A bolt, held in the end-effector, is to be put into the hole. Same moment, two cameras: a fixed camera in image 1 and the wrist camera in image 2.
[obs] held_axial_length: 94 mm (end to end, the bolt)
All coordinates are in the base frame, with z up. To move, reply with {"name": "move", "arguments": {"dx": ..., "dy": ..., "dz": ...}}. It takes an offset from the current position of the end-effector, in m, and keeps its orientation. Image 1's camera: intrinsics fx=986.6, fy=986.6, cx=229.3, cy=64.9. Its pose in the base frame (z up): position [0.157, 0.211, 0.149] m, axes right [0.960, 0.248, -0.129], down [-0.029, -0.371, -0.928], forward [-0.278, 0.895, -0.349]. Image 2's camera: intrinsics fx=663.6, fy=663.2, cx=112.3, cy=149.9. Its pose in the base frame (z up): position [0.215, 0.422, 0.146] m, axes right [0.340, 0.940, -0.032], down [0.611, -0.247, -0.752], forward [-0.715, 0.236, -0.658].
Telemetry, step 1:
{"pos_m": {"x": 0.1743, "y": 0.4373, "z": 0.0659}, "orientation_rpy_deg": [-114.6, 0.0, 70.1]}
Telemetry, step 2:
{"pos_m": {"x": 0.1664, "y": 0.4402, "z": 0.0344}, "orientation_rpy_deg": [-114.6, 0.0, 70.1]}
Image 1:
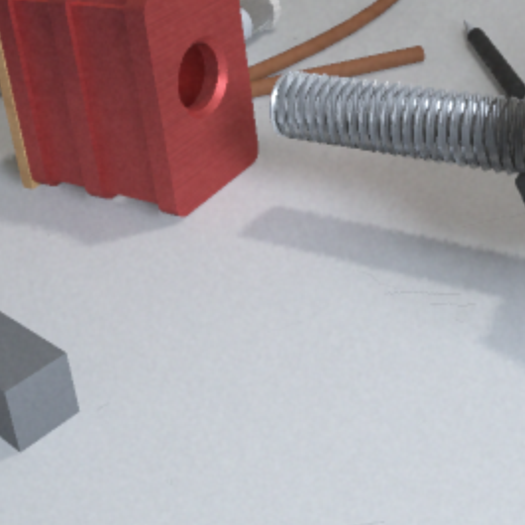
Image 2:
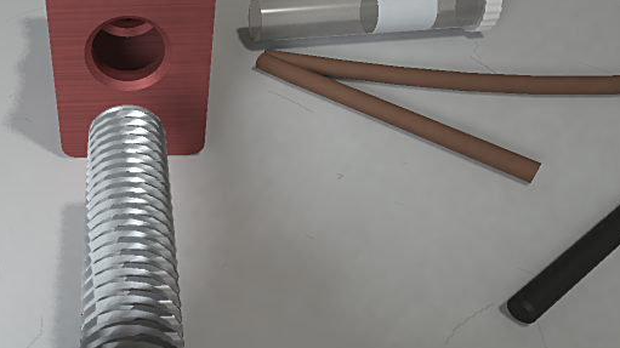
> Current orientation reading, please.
[-114.6, 0.0, 70.1]

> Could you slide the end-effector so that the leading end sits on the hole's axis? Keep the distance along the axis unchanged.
{"name": "move", "arguments": {"dx": 0.0003, "dy": 0.0009, "dz": 0.0044}}
